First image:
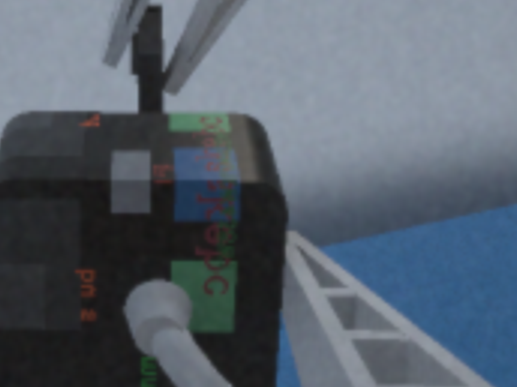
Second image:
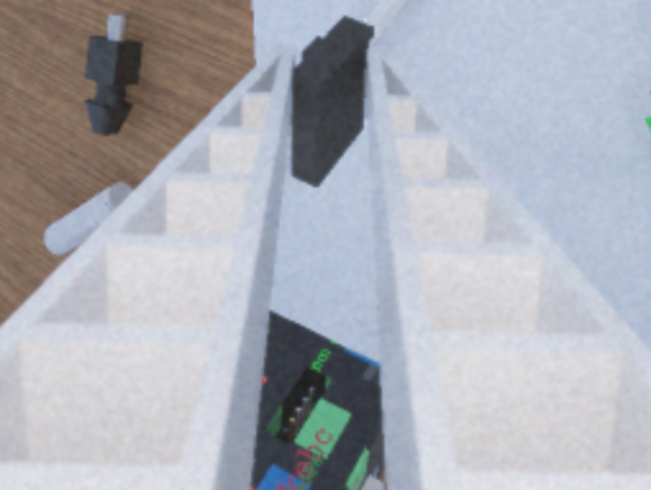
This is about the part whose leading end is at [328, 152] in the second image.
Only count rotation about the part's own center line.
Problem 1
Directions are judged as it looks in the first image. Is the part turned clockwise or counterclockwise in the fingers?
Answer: counterclockwise
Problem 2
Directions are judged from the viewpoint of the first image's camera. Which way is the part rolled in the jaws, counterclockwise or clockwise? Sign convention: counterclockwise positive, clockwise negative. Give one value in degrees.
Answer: +29
